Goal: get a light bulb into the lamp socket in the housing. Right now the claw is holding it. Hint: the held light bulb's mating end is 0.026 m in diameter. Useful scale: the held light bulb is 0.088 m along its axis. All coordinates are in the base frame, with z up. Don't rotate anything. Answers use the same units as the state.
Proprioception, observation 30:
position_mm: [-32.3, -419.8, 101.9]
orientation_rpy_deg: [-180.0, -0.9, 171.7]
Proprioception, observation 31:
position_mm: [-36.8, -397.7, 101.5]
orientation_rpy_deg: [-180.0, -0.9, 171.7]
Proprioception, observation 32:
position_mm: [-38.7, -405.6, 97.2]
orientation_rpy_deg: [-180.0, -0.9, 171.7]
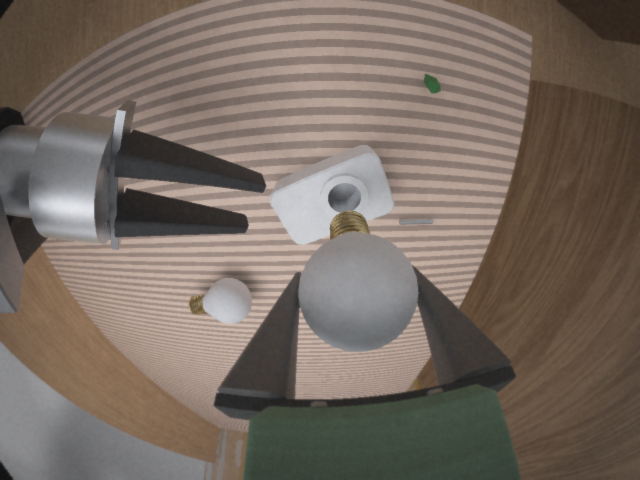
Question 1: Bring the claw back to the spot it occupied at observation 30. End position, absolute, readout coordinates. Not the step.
[-32.3, -419.8, 101.9]
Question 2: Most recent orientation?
[-180.0, -0.9, 171.7]
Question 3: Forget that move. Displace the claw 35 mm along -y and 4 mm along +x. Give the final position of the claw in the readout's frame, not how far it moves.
[-34.7, -440.6, 97.2]
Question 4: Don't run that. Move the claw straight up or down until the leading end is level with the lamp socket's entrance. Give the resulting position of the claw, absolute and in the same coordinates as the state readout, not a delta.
[-38.7, -405.6, 53.8]
